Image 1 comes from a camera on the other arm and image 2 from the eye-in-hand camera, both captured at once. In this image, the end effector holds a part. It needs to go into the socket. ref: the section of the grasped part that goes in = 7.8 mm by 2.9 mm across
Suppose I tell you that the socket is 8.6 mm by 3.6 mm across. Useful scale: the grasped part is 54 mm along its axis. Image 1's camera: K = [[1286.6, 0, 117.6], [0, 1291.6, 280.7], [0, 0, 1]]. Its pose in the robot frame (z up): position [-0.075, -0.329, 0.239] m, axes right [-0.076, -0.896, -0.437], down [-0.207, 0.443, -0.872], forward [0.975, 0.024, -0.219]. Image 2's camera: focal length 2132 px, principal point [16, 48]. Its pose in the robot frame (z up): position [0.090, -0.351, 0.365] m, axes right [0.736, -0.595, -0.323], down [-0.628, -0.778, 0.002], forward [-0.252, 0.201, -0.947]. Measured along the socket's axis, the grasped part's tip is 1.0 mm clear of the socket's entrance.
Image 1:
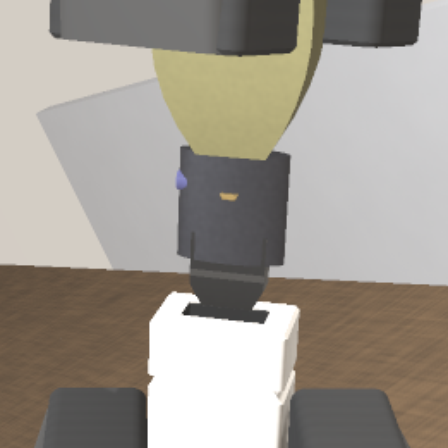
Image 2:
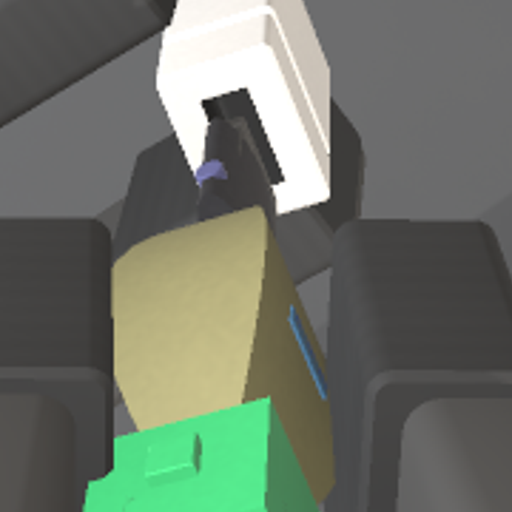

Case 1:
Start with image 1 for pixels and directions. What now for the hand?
It's lined up and straight, so guide it straight in.
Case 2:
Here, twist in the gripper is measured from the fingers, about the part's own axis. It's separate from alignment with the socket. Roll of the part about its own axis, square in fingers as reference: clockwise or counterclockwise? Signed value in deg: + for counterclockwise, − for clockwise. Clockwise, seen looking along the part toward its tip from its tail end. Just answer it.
22
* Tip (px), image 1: [227, 304]
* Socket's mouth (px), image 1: [225, 312]
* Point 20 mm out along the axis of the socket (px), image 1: [234, 127]
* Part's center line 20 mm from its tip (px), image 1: [236, 118]
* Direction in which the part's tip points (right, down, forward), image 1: [-0.01, 0.94, 0.35]
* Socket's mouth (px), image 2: [243, 141]
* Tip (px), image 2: [243, 149]
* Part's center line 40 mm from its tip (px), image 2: [218, 459]
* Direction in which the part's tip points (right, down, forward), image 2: [0.13, -0.43, 0.89]
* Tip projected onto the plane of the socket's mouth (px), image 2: [244, 143]
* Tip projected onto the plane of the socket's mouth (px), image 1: [227, 312]
